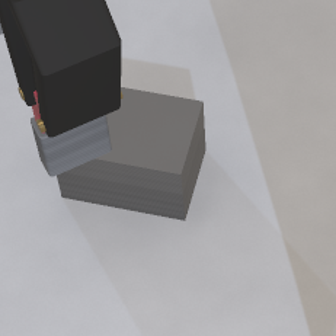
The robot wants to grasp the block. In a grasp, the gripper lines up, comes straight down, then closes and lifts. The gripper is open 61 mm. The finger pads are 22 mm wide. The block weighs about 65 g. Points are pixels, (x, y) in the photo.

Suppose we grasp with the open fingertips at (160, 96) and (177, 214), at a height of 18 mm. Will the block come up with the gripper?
Yes.
